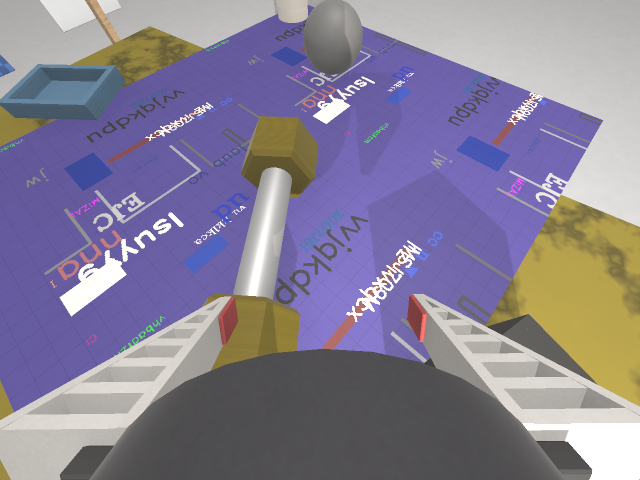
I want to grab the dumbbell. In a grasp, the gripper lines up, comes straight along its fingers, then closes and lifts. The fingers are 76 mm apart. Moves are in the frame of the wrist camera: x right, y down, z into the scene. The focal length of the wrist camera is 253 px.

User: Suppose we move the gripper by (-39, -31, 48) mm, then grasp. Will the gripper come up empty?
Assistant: Yes
